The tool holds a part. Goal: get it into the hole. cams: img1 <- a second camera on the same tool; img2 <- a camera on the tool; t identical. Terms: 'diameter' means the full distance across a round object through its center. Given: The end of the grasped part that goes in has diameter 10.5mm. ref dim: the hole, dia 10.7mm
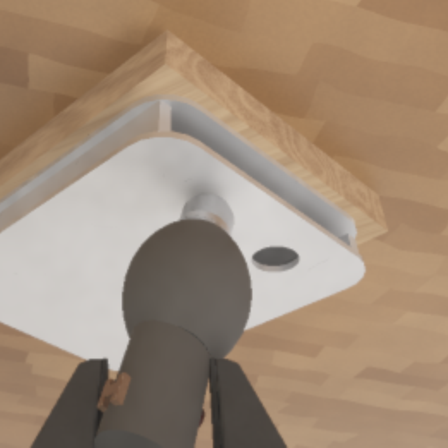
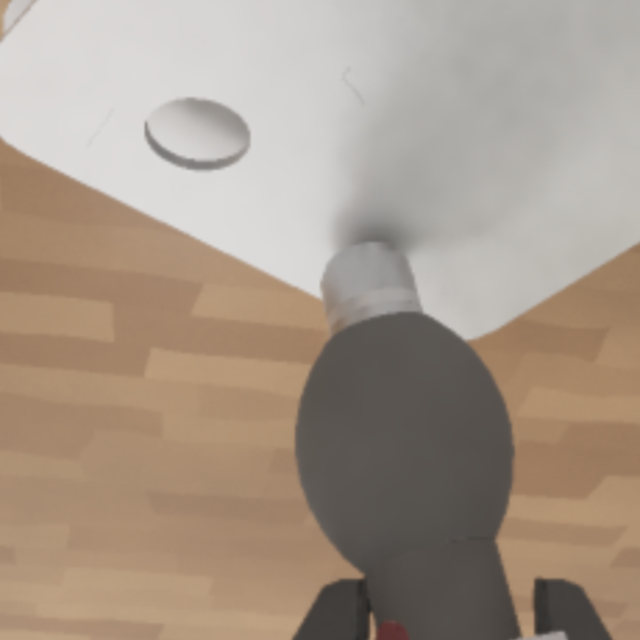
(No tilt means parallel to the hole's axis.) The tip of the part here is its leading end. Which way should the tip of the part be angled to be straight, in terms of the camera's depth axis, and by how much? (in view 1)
Toward the camera, 13°
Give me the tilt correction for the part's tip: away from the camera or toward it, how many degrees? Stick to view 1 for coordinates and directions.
Toward the camera, 13°
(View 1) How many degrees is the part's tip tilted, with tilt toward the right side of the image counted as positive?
11°
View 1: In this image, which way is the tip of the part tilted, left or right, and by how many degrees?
Right, 11 degrees
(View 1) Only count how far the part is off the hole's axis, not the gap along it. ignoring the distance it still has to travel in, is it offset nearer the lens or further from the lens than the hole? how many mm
nearer the lens, 22 mm
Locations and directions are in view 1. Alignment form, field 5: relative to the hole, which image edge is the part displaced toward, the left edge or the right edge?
Left edge
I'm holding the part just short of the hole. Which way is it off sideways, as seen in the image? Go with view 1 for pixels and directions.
Left.
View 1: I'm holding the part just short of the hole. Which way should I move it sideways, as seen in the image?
Right.
